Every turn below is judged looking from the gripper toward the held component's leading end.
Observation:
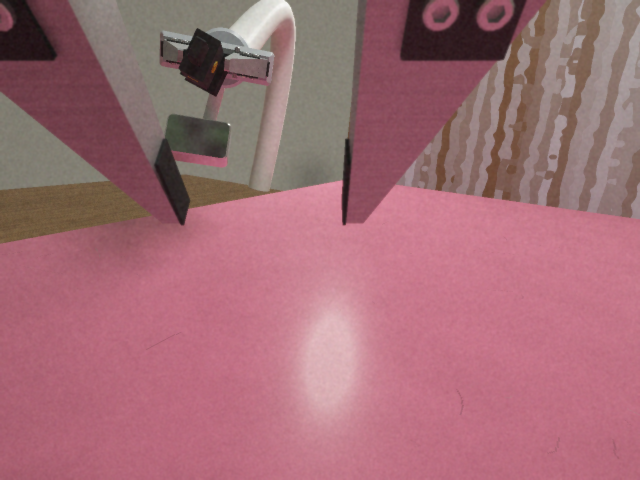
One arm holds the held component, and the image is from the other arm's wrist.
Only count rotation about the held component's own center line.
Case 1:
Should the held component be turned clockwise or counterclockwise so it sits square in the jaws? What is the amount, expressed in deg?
Clockwise, 19 degrees
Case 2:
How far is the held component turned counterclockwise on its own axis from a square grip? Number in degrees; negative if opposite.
19
